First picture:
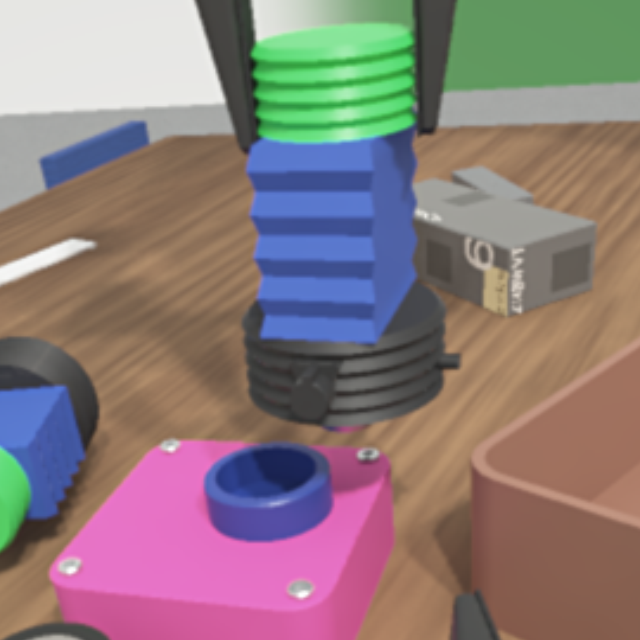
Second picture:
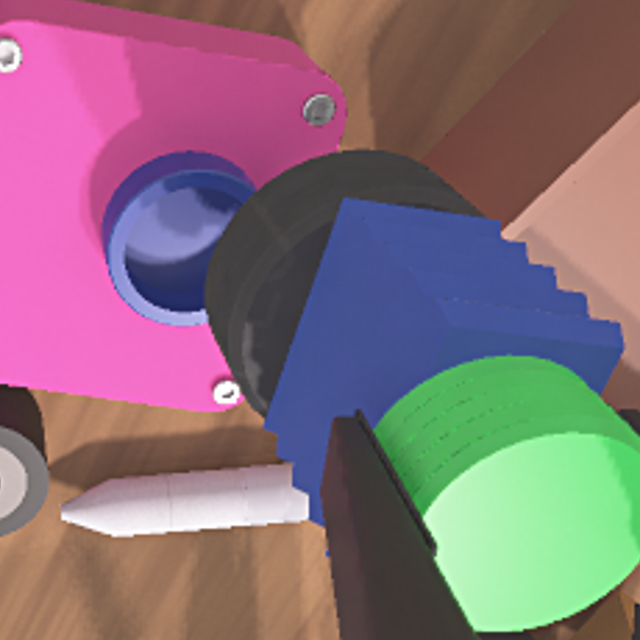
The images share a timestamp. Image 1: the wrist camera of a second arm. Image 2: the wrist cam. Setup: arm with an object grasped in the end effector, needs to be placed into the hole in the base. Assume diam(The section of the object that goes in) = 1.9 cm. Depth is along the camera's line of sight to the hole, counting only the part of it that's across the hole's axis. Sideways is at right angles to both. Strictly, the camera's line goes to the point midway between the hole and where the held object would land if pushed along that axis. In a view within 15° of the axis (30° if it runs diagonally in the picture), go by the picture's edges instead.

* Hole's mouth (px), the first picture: (265, 471)
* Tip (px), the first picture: (346, 418)
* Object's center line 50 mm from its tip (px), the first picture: (337, 155)
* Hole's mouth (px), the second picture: (191, 252)
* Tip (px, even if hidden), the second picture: (319, 257)
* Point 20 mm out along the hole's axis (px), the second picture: (215, 308)
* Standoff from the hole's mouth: 10 mm
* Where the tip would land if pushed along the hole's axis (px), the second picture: (303, 231)
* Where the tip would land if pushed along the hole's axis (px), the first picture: (349, 461)
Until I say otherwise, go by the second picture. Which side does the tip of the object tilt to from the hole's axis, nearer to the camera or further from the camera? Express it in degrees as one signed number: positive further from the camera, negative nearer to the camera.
-1.5
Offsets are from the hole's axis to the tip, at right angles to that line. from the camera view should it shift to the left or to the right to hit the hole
to the left
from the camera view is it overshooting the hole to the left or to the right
to the right
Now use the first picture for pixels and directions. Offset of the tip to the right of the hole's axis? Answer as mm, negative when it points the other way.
18
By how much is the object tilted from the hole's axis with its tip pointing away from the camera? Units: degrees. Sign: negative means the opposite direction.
0.6
